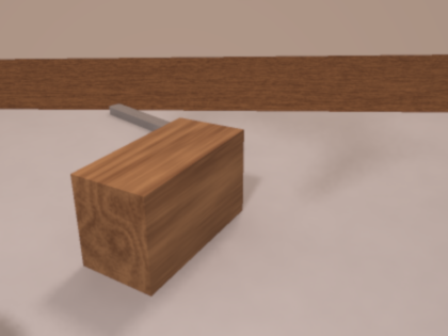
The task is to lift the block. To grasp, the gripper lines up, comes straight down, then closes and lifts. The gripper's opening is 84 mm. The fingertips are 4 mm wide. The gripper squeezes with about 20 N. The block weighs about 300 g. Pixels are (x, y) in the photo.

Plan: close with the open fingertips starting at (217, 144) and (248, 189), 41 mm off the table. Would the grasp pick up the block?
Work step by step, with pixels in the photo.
Way in: clear.
The fingers overlap it by 29 mm from their tips.
They meet a corner or a slope.
That's too steep for friction to hold.
Answer: No.
